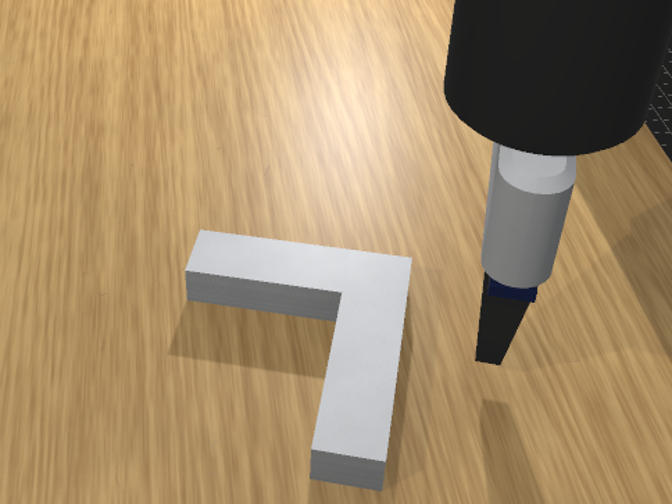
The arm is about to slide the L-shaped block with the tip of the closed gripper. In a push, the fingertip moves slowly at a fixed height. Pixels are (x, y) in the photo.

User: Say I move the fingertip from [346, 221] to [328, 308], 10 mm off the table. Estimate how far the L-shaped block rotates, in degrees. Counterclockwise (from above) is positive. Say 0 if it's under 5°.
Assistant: 0
